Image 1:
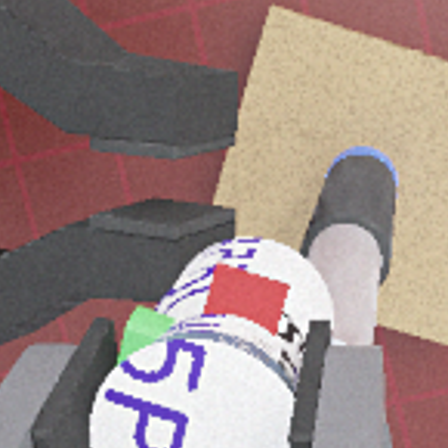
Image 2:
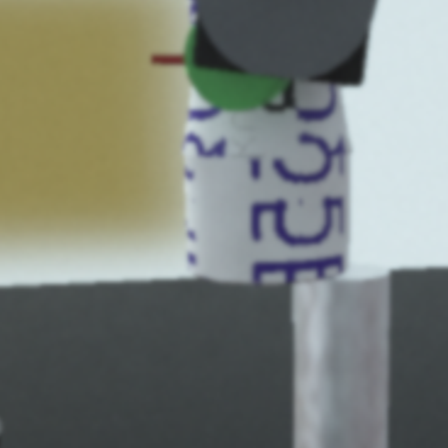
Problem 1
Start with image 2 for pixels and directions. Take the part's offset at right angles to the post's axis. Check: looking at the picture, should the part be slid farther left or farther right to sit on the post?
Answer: Farther right
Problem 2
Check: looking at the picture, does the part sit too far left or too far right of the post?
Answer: Too far left
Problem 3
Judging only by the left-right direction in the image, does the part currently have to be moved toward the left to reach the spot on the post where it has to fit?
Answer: No
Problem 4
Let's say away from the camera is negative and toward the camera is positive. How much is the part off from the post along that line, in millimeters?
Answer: +8 mm
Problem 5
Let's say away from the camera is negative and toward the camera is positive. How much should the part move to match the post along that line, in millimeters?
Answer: -8 mm
